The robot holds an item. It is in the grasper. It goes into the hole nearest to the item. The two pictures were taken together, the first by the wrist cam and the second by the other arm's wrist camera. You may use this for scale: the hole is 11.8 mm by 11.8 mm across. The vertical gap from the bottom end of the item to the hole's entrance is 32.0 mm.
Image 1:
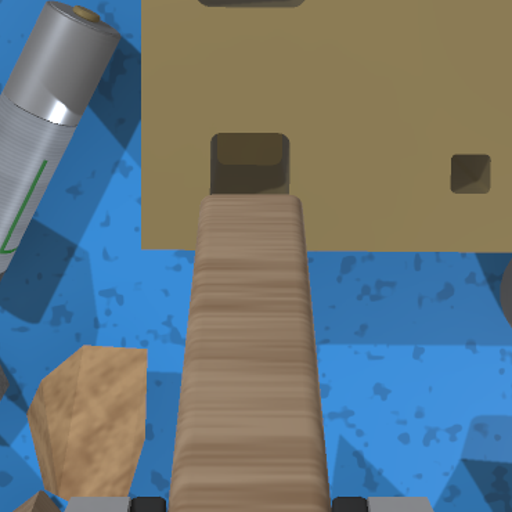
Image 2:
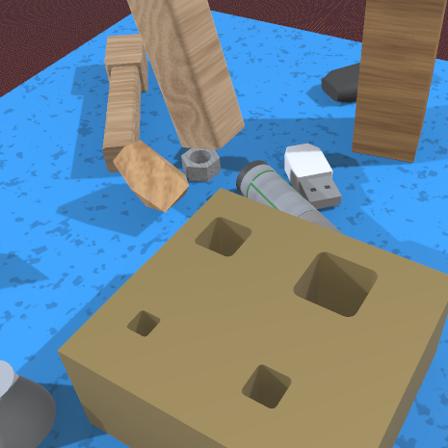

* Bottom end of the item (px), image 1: (251, 239)
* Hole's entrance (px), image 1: (249, 172)
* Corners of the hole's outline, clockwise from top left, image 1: (210, 132), (290, 133), (289, 211), (209, 211)
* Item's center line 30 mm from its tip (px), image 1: (250, 442)
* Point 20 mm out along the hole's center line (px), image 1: (250, 209)
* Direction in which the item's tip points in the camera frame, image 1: [0.01, -0.33, 0.95]
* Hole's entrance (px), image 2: (223, 236)
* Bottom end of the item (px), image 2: (213, 135)
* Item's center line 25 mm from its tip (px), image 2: (176, 26)
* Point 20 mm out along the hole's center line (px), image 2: (217, 176)
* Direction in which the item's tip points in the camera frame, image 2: [0.23, 0.79, 0.57]
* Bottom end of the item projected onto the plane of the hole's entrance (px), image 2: (223, 236)
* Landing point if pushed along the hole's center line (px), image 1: (250, 172)
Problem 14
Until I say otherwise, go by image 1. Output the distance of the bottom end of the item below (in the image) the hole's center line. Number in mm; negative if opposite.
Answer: 0
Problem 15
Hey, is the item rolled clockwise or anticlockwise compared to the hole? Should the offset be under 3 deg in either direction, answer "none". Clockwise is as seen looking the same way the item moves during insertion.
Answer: none
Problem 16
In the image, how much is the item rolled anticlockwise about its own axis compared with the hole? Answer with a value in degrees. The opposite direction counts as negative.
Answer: 0
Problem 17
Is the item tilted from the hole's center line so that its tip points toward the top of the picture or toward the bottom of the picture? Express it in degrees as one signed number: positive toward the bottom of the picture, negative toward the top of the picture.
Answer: -15
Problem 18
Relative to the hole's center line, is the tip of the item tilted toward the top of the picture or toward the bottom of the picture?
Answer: Up
